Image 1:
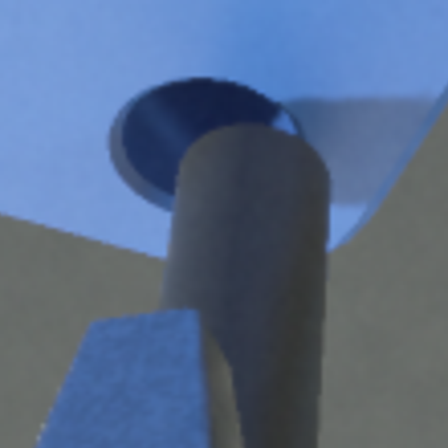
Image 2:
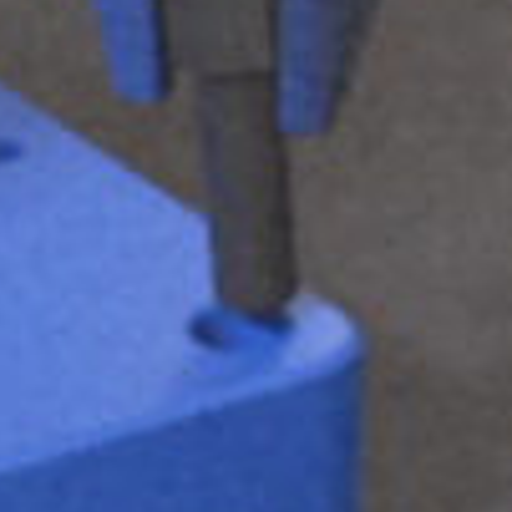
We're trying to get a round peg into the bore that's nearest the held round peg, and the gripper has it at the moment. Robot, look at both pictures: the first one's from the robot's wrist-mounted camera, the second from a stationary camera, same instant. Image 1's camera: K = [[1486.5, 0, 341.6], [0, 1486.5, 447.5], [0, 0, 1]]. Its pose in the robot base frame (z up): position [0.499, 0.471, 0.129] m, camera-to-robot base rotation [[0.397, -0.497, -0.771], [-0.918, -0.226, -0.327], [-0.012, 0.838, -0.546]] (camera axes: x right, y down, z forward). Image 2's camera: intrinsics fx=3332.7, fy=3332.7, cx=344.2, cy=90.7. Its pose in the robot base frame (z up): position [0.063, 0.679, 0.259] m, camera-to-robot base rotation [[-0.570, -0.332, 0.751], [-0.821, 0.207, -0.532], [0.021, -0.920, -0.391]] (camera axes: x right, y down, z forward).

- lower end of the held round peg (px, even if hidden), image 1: (255, 177)
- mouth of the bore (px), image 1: (209, 152)
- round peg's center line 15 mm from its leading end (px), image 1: (241, 313)
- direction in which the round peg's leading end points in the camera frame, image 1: [0.03, -0.78, 0.62]
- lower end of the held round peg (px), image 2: (256, 300)
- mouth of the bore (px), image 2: (241, 326)
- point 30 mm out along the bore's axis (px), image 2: (243, 132)
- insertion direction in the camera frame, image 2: [-0.02, 0.92, 0.39]
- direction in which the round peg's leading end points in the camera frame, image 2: [0.07, 0.93, 0.36]
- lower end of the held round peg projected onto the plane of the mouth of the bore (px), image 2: (256, 316)
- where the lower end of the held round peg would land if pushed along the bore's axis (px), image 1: (257, 153)

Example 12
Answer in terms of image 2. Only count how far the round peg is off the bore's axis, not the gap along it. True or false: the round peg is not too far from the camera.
False

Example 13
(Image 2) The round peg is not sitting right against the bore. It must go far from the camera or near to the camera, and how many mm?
Near to the camera, by 3.2 mm.

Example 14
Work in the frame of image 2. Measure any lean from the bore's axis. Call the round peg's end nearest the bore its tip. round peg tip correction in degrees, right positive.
-5

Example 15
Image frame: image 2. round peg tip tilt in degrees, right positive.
5

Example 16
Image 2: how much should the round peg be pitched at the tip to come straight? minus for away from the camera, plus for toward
-2°

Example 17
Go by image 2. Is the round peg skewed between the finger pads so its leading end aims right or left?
right

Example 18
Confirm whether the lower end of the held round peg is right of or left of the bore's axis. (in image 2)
right

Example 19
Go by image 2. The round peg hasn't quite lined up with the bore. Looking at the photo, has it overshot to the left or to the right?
It has overshot to the right.

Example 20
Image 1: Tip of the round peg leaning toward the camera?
No

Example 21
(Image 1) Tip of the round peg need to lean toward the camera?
Yes

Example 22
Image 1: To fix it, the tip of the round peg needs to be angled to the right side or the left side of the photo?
It needs to be angled to the left side.

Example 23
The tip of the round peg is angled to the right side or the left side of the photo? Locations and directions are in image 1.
It is angled to the right side.
